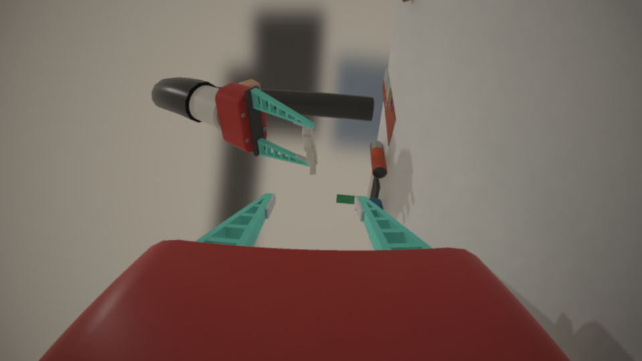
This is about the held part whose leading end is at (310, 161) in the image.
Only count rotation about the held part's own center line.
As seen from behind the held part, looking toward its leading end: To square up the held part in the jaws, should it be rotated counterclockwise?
yes
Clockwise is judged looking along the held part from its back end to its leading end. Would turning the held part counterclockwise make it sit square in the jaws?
yes
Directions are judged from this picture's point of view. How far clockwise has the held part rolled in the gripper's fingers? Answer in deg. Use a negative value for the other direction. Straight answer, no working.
-10
